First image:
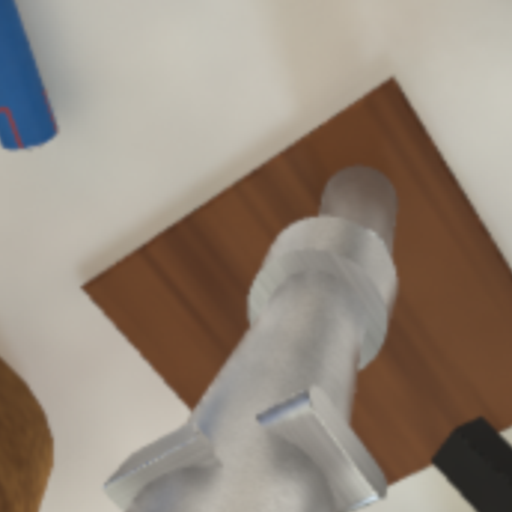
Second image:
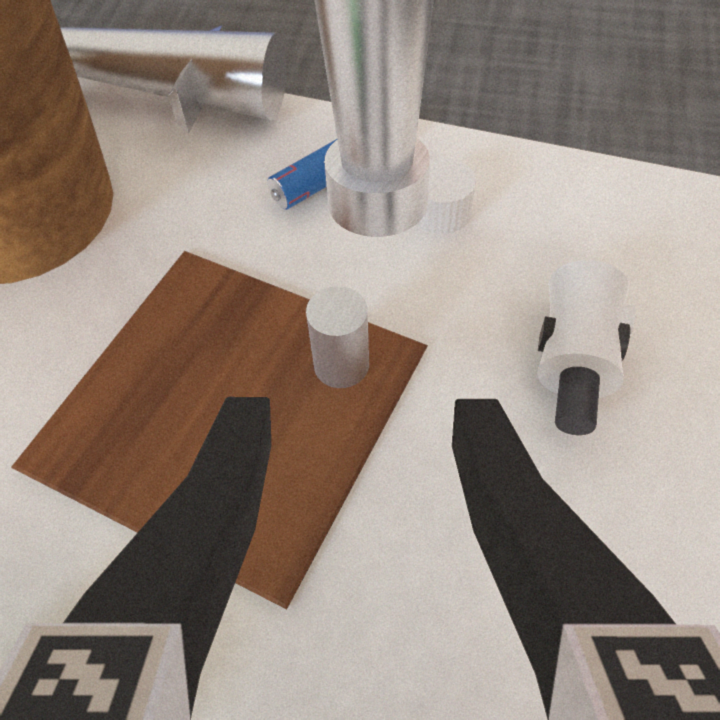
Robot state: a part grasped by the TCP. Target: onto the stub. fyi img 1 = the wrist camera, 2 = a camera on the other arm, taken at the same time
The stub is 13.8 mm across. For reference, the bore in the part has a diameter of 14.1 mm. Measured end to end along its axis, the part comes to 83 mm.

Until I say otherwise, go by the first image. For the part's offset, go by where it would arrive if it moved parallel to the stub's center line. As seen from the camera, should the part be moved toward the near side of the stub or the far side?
far

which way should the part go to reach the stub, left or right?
right

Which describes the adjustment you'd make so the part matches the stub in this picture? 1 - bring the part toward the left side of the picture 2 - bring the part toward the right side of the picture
2

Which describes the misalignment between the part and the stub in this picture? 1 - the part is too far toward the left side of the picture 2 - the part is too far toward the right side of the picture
1

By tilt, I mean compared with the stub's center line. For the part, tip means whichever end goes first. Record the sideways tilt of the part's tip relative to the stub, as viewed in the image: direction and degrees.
Right, 5°

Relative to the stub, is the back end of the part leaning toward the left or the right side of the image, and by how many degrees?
Toward the left side, 5 degrees
